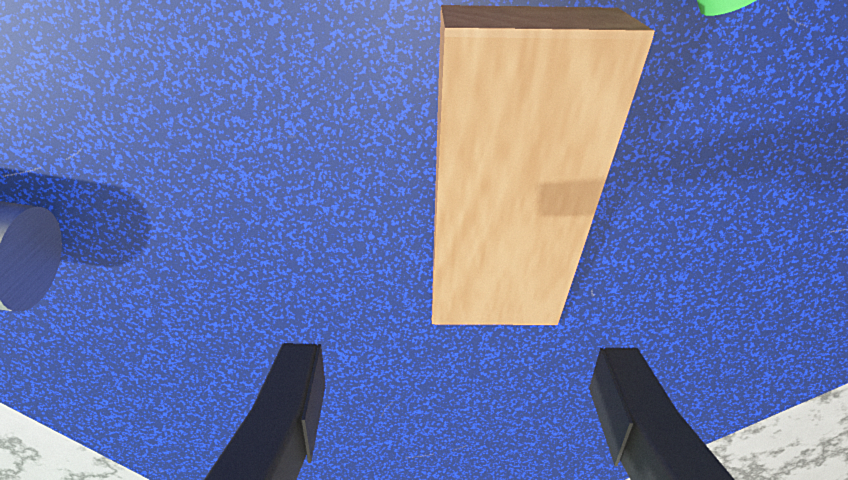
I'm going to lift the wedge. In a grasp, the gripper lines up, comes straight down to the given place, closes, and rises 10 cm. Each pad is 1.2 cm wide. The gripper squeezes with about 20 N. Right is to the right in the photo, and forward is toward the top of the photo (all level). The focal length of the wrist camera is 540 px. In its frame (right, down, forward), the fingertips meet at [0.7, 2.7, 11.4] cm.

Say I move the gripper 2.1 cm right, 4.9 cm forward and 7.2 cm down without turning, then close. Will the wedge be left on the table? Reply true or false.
false

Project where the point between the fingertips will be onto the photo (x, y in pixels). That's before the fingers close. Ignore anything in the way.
[526, 41]
